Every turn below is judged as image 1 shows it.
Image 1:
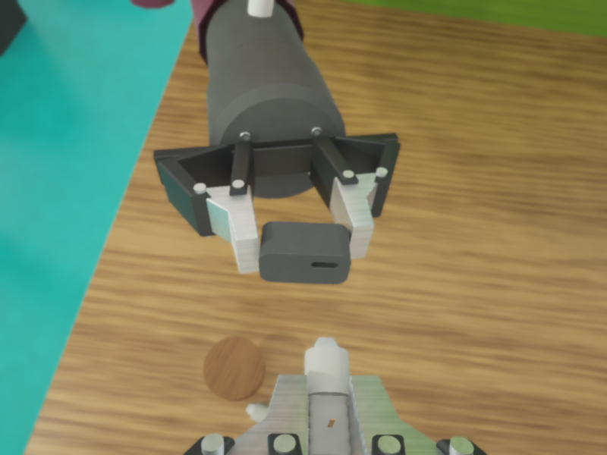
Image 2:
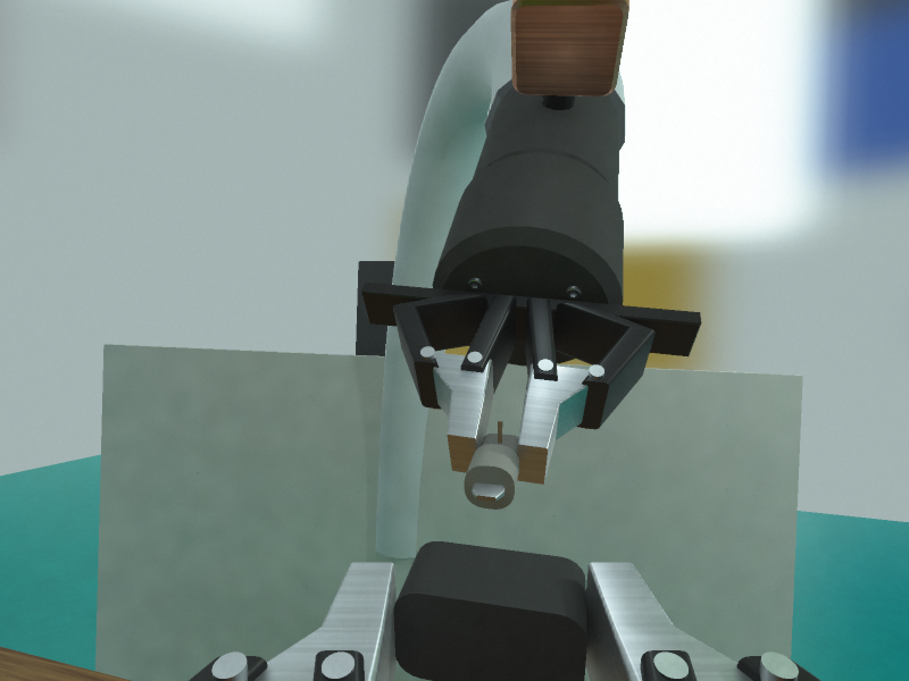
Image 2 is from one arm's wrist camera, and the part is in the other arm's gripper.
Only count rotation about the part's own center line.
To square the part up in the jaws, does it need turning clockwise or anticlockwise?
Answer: Anticlockwise
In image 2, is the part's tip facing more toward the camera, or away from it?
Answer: Toward
